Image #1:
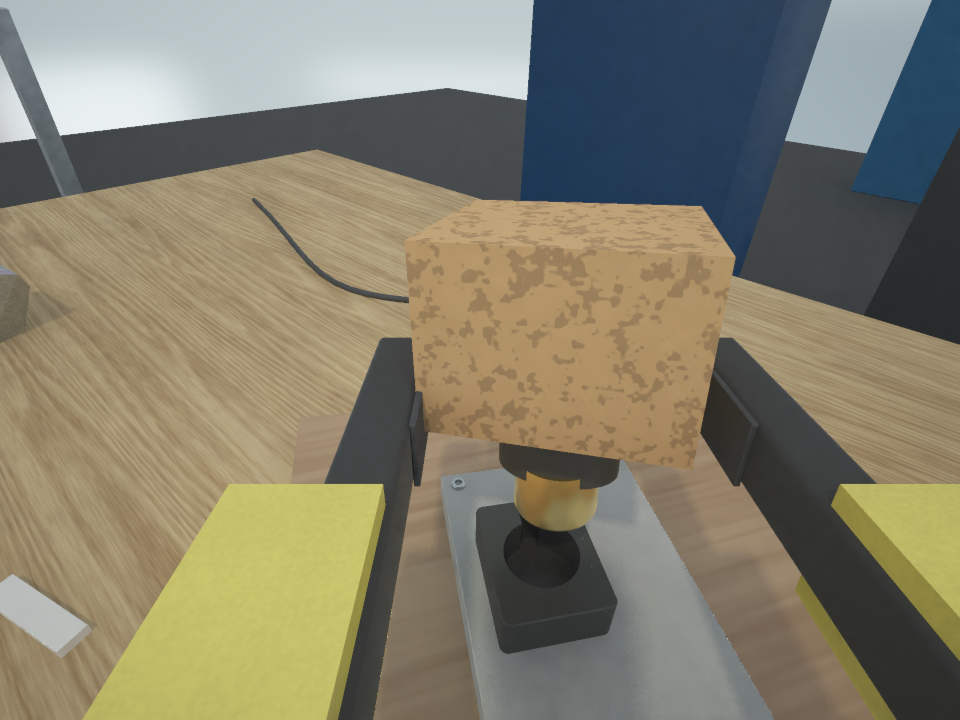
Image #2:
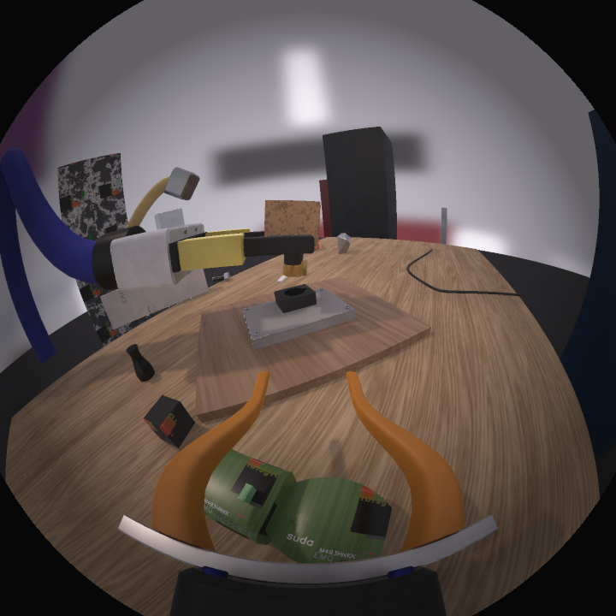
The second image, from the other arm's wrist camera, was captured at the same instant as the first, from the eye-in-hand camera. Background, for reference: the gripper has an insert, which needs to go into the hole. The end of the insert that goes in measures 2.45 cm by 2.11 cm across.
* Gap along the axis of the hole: 19.5 mm
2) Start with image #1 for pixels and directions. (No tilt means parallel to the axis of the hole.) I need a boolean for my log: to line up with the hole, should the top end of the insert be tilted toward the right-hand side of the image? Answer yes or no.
yes
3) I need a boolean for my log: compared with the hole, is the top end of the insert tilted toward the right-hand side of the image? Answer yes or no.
no
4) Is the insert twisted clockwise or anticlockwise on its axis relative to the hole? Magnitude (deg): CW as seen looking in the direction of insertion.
Clockwise, 27 deg
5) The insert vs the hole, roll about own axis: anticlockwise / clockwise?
Clockwise
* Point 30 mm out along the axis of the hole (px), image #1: (552, 477)
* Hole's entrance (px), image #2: (294, 291)
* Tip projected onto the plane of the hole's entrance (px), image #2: (295, 292)
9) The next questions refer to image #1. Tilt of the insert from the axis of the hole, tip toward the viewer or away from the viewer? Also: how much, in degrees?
Toward, 9 deg
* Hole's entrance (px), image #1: (541, 552)
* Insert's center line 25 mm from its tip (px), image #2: (293, 250)
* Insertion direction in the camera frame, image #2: [0.10, 0.89, 0.45]
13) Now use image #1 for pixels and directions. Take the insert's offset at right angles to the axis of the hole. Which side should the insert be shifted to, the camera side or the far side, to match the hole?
The camera side, 1.3 mm.
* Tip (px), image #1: (554, 503)
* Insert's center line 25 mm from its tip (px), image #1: (560, 421)
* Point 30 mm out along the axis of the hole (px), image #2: (290, 264)
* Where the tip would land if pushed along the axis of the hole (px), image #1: (547, 549)
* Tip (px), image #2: (293, 274)
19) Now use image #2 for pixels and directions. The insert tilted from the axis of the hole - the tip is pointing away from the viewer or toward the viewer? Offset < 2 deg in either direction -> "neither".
Toward
